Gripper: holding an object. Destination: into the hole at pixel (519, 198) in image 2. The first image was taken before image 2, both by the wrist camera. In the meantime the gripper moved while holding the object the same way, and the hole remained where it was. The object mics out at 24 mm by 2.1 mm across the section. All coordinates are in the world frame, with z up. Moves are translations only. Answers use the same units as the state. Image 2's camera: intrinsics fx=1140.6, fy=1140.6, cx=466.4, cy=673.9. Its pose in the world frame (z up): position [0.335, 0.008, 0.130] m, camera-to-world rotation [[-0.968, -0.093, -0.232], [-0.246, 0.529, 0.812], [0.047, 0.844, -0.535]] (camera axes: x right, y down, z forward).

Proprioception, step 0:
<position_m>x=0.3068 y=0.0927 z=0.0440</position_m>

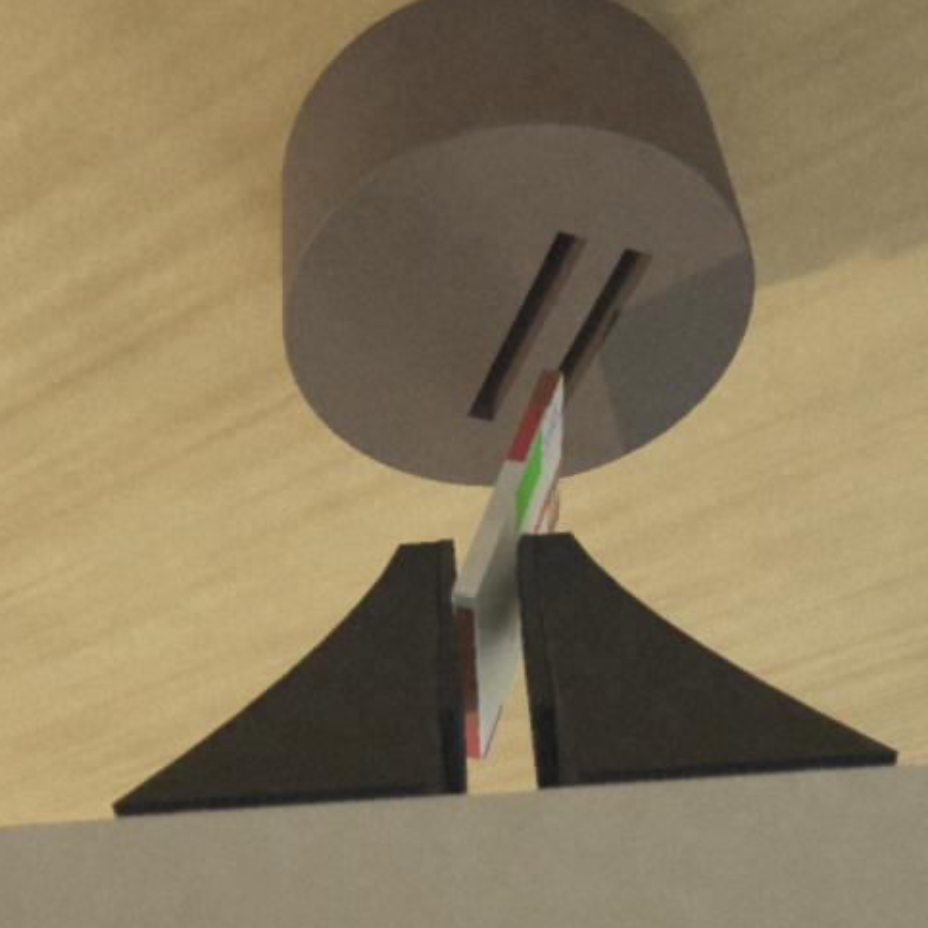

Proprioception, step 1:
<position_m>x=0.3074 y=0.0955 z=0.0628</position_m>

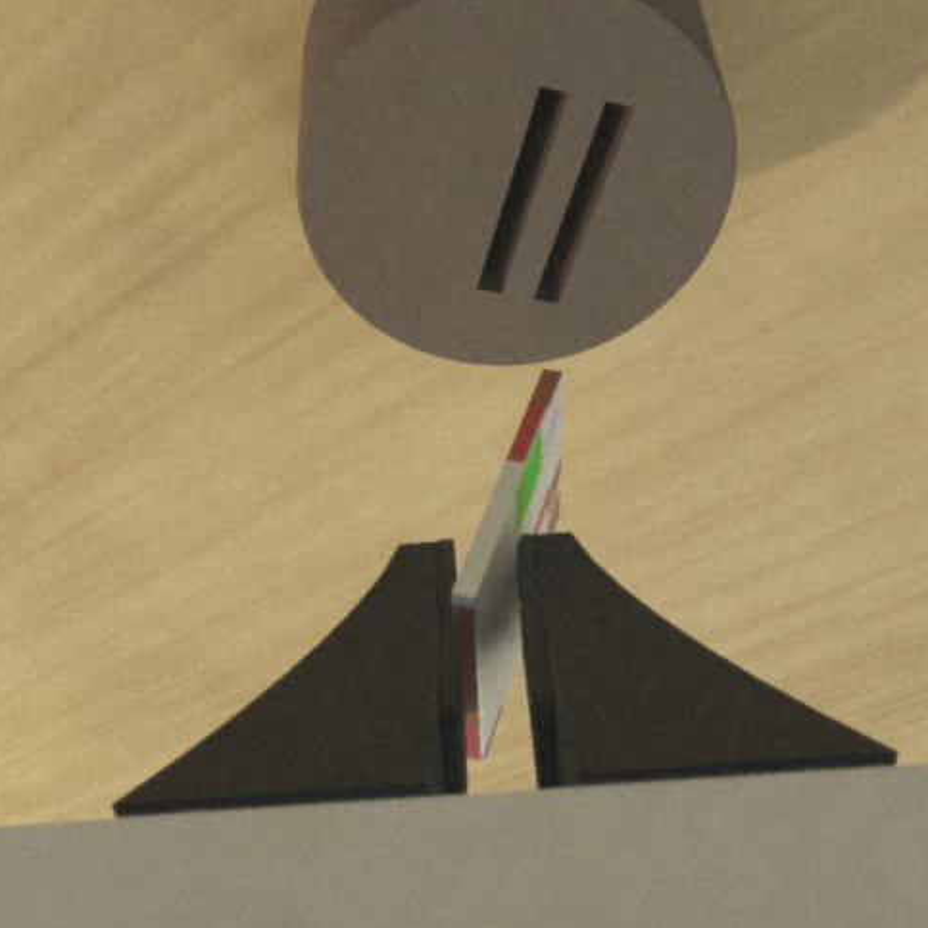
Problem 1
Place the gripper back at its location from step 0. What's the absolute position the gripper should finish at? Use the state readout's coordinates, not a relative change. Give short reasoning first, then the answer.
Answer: Now at x=0.3074 y=0.0955 z=0.0628
Move by x=-0.0006 y=-0.0028 z=-0.0188
x: 0.3074 - 0.0006 = 0.3068
y: 0.0955 - 0.0028 = 0.0927
z: 0.0628 - 0.0188 = 0.0440
Answer: x=0.3068 y=0.0927 z=0.0440
